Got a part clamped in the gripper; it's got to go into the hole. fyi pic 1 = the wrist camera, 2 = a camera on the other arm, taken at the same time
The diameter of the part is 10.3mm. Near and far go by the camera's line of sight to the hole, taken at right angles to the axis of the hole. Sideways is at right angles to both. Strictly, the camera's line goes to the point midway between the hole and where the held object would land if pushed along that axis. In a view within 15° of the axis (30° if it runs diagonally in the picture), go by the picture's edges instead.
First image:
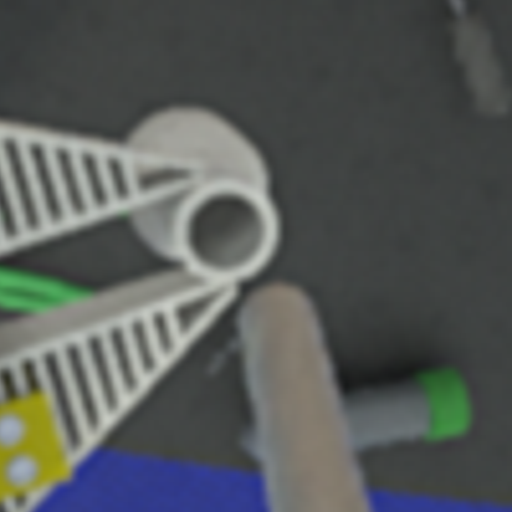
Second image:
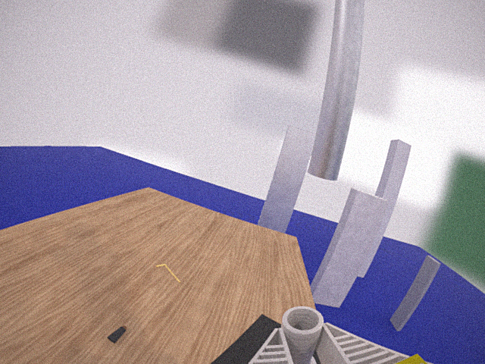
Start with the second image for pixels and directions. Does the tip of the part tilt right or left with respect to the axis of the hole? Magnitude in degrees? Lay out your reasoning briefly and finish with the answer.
Tip at (322, 175)
50 mm back along its center line: (347, 31)
If it were straight, that would be at (317, 31)
The difference has a component of 29.6 px right
At about 2.89 px/mm, that's 29.6 / 2.89 = 10.2 mm
Its tail end leans asin(10.2 / 50) = 12° that way, so its tip points left
=> left, 12 deg

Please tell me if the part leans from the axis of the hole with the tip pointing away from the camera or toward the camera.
away

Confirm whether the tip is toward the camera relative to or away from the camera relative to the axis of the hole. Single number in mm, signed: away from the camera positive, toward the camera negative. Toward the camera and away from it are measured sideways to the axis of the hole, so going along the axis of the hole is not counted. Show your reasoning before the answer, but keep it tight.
The second image: tip at (322, 175), hole at (303, 318)
The first image: tip at (276, 319), hole at (226, 231)
Let g be the gap along the axis, d the offset away from the second image's camera, and s the offset to the right in the second image
s ≈ 0.1 mm
In the second image it looks 43.5 mm out along the axis: 0.72 g + 0.7 d = 43.5
In the first image it looks -1.4 mm across the axis (right is positive): 0.76 d - 0.65 s = -1.4
Solving: g = 62.1 mm, d = -1.8 mm
=> -1.8
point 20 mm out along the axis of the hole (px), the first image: (242, 254)
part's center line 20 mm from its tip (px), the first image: (293, 390)
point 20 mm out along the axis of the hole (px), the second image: (310, 283)
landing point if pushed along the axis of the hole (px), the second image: (302, 321)
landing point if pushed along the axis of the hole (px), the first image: (215, 231)

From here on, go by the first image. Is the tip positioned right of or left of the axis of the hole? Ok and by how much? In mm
left, 1.8 mm

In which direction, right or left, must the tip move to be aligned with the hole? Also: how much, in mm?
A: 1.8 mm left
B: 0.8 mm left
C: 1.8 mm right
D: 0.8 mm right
C
